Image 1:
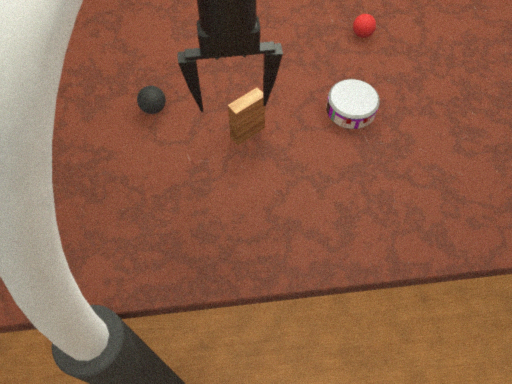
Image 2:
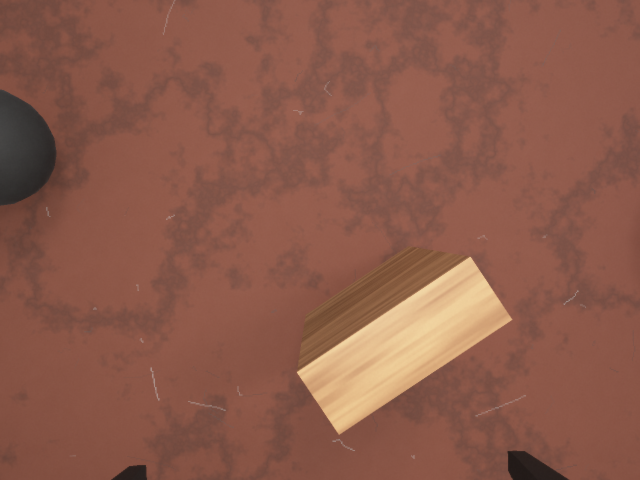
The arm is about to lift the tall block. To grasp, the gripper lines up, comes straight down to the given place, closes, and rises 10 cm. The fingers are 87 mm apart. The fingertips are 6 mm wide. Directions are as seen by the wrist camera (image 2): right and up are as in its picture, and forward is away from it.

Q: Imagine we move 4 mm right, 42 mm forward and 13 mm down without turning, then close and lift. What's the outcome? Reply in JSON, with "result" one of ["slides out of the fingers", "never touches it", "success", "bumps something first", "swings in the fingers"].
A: {"result": "never touches it"}

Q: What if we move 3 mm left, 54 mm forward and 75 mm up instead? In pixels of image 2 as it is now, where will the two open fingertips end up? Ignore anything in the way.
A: (198, 189) and (436, 180)

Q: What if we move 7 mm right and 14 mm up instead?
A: (174, 415) and (536, 401)

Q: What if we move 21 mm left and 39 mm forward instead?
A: (128, 411) and (393, 401)

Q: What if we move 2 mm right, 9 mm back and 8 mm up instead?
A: (137, 459) and (532, 444)

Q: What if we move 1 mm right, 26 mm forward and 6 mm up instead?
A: (182, 410) and (472, 398)
